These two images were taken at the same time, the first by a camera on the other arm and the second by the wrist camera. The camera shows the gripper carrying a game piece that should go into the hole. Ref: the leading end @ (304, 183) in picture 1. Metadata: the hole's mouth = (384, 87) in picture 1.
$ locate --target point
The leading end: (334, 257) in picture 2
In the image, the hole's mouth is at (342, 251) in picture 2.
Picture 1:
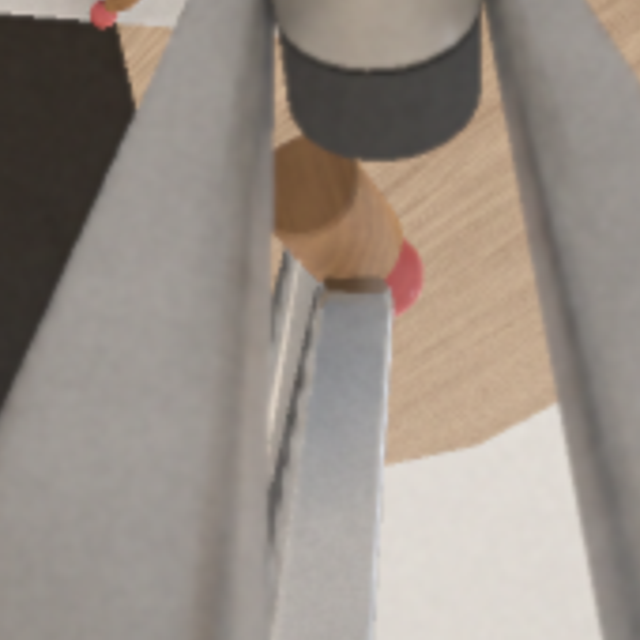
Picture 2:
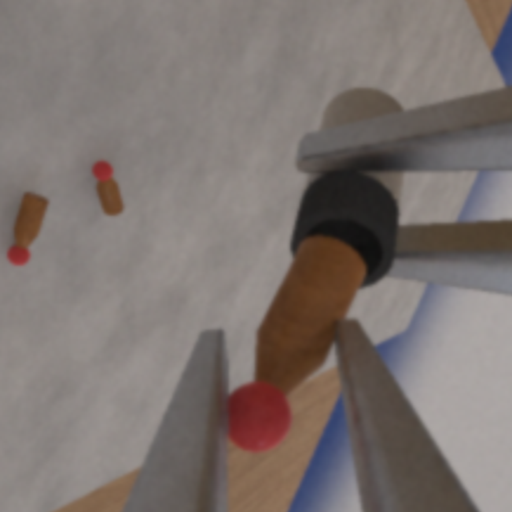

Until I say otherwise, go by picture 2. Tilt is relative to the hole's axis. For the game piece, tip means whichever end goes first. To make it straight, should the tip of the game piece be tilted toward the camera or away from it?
The tip should be tilted 17° away from the camera.
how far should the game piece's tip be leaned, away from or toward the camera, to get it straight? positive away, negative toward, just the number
+17°
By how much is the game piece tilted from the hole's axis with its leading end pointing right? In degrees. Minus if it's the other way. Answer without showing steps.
13
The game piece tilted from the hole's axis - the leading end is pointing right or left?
Right
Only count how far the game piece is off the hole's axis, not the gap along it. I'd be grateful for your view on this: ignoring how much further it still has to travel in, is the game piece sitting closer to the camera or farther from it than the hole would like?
closer
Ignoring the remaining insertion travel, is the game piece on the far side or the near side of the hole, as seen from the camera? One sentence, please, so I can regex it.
It is on the near side.
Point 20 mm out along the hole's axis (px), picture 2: (328, 325)
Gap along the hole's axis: 12.8 mm
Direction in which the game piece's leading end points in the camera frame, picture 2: [0.37, -0.82, 0.43]
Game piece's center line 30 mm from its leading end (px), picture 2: (261, 406)
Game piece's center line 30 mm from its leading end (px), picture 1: (377, 271)
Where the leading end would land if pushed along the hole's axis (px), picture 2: (343, 211)
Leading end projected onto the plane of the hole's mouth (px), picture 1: (293, 101)
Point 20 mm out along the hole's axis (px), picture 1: (392, 212)
